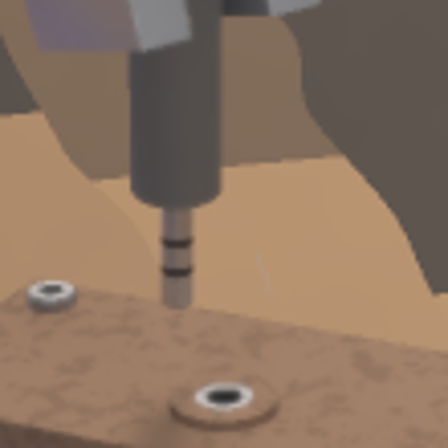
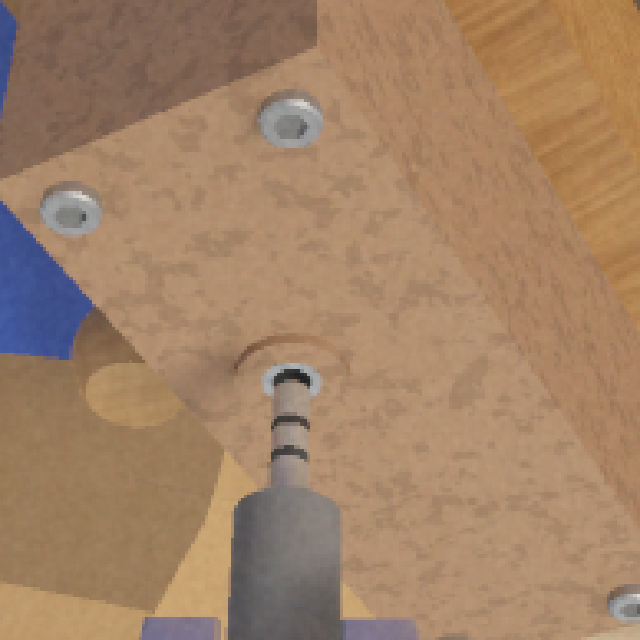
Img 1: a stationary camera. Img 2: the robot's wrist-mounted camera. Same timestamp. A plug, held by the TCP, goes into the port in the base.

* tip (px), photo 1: (177, 304)
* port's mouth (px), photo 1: (224, 396)
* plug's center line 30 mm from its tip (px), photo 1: (175, 50)
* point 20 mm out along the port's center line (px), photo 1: (217, 223)
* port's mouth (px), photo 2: (291, 382)
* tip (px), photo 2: (291, 387)
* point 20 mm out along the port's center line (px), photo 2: (290, 545)
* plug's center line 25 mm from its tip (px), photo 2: (283, 627)
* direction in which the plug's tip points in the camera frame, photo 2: [0.02, -0.76, 0.65]
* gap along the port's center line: 7.8 mm
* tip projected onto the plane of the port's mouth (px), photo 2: (291, 326)
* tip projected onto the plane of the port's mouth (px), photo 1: (180, 370)
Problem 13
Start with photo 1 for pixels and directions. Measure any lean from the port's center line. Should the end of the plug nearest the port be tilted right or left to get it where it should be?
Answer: right
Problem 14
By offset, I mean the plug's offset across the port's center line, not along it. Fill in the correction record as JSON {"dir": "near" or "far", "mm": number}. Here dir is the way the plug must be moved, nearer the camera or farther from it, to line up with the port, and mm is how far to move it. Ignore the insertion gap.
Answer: {"dir": "near", "mm": 6.8}
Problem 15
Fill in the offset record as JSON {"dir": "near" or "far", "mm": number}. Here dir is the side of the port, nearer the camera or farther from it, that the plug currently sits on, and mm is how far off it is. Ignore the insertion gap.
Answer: {"dir": "far", "mm": 6.8}
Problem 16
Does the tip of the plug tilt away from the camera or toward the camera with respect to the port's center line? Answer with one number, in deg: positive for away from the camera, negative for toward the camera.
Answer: 5
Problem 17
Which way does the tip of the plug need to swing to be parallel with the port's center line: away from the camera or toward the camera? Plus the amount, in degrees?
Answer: toward, 5°
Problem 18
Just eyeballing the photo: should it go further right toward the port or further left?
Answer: It should go further right.
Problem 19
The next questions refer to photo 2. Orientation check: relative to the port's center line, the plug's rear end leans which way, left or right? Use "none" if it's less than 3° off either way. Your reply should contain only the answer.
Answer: none
